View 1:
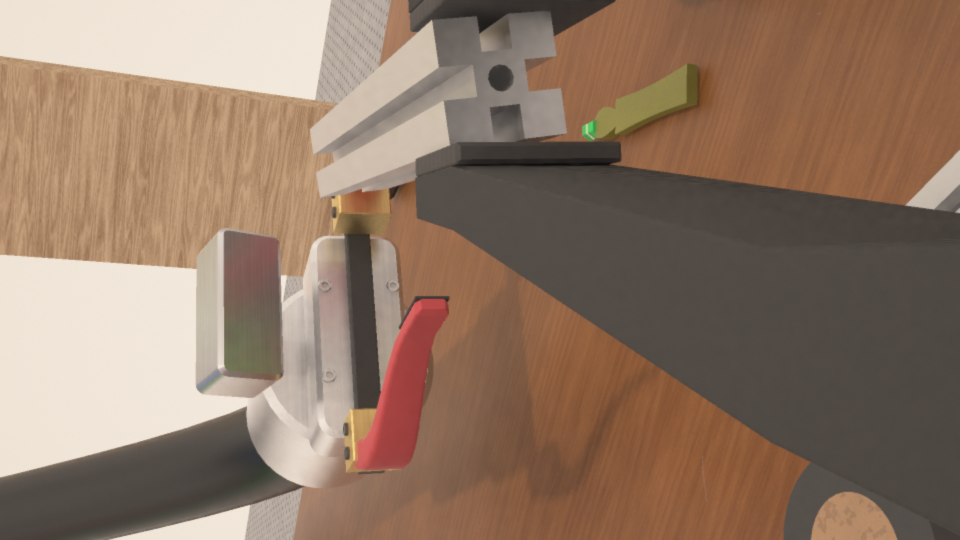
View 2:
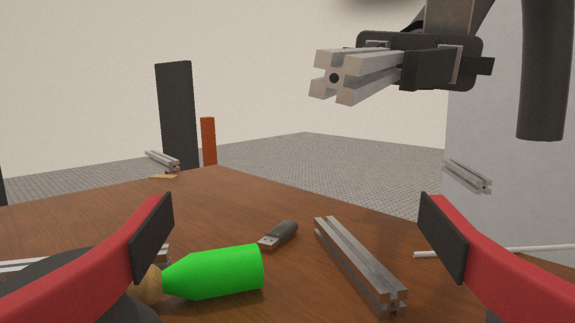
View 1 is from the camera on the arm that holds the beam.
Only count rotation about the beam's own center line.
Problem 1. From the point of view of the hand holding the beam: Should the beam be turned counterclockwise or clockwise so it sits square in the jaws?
Clockwise
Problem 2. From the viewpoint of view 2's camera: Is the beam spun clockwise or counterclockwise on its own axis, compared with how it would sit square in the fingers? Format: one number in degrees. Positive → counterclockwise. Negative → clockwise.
-6.2
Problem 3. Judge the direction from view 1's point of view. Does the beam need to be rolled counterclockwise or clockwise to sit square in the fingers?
Clockwise
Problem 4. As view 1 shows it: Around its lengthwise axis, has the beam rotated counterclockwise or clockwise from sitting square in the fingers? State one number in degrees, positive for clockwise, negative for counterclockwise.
-6.2
